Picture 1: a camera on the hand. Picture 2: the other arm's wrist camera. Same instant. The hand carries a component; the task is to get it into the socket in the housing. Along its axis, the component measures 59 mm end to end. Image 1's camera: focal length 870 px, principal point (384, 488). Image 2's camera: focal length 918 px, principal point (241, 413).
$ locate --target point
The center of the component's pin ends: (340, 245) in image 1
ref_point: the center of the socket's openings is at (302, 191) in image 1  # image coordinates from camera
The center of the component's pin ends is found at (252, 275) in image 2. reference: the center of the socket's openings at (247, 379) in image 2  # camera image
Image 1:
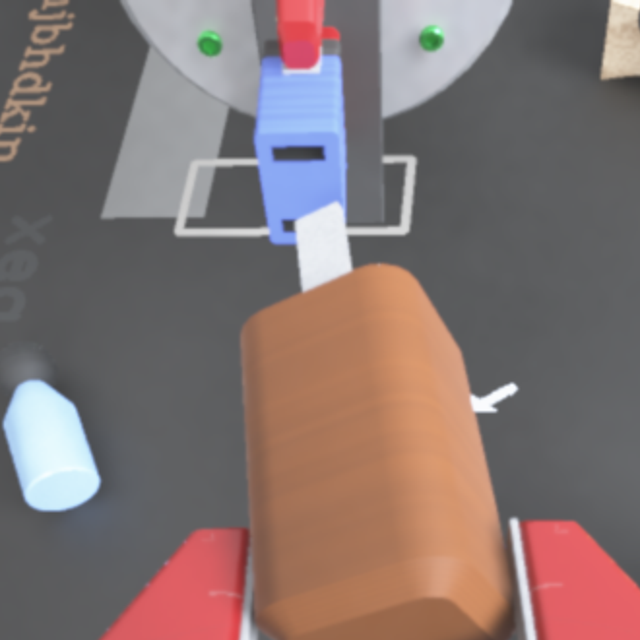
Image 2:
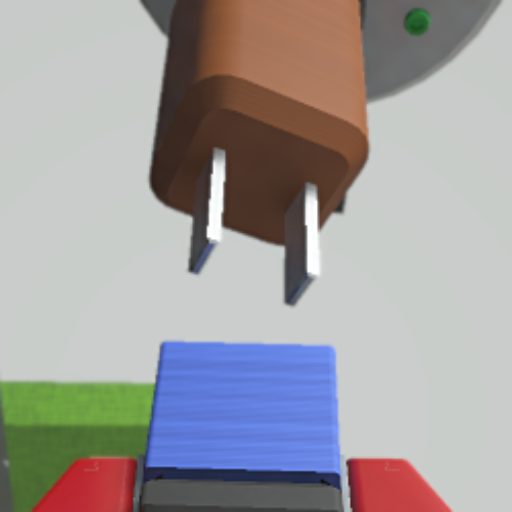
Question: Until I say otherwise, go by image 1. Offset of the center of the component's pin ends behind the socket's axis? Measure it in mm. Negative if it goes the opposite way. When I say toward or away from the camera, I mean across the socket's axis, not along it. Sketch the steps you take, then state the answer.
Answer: Image 1: tip at (340, 245), socket at (302, 191)
Image 2: tip at (252, 275), socket at (247, 379)
Let g be the gap along the axis, d the offset away from image 1's camera, and s the offset to the right in image 1
s ≈ 5.5 mm
In image 1 it looks 6.6 mm out along the axis: 0.63 g + 0.77 d - 0.03 s = 6.6
In image 2 it looks 0.1 mm across the axis (right is positive): -0.99 d - 0.12 s = 0.1
Solving: g = 11.7 mm, d = -0.8 mm
Answer: -0.8
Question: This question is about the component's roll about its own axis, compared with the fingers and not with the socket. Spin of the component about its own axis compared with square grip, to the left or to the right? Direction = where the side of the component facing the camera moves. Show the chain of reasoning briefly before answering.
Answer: Across its tip, its midline runs from (320, 254) to (360, 235)
Square in the fingers, that would run from (317, 247) to (363, 242)
So it's rolled about 24° to the left
Answer: left
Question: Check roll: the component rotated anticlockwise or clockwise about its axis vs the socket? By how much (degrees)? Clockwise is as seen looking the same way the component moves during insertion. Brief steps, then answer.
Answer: Across its tip, its midline runs from (320, 254) to (360, 235)
Matched to the socket, that would run from (317, 247) to (363, 242)
So it's rolled about 24° anticlockwise
Answer: anticlockwise, 24°
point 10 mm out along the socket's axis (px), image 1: (300, 239)
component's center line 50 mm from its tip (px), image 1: (386, 568)
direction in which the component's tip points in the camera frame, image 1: [-0.13, -0.84, 0.52]
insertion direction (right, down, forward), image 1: [-0.02, -0.85, 0.53]
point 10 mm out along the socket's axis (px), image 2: (250, 319)
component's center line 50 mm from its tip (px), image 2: (261, 33)
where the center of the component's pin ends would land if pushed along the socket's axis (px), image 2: (249, 344)
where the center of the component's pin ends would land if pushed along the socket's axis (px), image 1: (341, 188)
